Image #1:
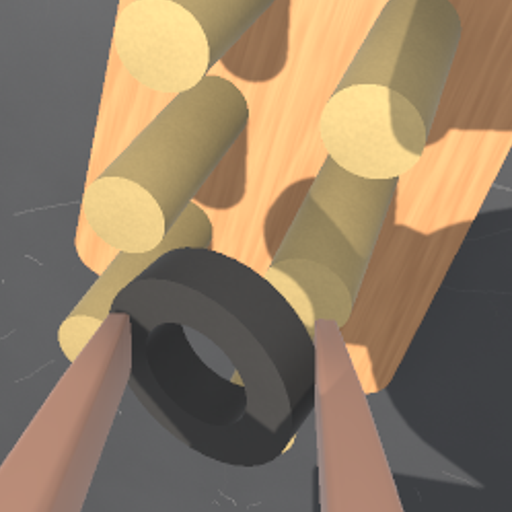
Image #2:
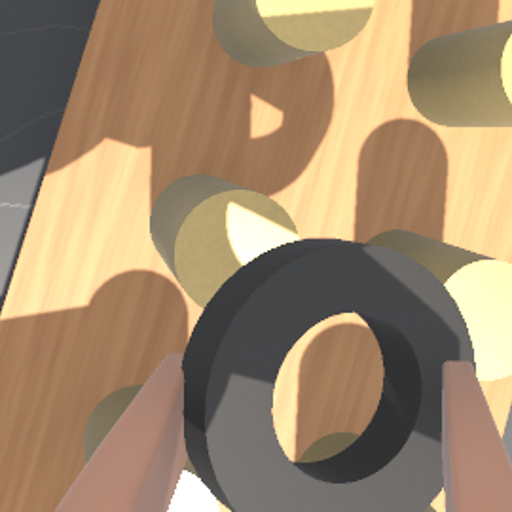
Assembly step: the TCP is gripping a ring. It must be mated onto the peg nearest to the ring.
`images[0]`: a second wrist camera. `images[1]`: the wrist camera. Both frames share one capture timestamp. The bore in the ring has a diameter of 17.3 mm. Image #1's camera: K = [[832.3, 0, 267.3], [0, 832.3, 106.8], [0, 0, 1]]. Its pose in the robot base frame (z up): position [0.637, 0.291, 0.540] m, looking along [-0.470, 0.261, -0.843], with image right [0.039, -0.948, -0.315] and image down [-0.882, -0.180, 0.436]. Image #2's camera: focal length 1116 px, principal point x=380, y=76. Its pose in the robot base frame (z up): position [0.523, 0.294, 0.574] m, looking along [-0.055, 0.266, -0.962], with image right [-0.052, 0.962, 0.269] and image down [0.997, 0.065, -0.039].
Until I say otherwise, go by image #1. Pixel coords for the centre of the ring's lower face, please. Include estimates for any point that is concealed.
x=228, y=338

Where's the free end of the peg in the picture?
x=305, y=297

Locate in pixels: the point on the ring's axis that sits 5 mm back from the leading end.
x=208, y=360

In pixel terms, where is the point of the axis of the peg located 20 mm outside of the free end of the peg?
x=270, y=377

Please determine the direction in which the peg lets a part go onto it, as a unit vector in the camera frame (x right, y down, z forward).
[0.31, -0.44, 0.84]

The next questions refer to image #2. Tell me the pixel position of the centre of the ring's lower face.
x=314, y=381

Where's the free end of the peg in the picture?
x=238, y=253

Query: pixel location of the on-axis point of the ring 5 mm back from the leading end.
x=335, y=390

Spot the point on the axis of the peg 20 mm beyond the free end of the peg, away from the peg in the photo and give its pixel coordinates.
x=264, y=273

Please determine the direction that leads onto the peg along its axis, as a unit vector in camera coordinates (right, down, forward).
[-0.27, 0.04, 0.96]

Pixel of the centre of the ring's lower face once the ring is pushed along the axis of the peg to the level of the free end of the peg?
x=273, y=338

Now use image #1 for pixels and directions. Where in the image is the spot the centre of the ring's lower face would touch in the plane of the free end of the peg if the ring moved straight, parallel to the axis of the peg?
x=279, y=240

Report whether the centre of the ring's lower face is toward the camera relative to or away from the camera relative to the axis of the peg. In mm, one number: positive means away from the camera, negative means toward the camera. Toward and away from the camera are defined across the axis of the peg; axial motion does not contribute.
-8.9

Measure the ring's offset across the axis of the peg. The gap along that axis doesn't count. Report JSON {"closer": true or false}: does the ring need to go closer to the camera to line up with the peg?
{"closer": false}

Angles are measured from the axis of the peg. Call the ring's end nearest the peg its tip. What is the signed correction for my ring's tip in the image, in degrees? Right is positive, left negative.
-12°

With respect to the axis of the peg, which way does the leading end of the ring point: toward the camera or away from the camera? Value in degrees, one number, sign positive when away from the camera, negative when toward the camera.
-5

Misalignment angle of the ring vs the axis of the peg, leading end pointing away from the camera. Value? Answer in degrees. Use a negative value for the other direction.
-5

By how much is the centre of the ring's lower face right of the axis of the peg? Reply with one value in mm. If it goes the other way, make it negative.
-8.3

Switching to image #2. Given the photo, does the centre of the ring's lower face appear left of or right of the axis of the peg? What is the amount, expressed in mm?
4.7 mm right
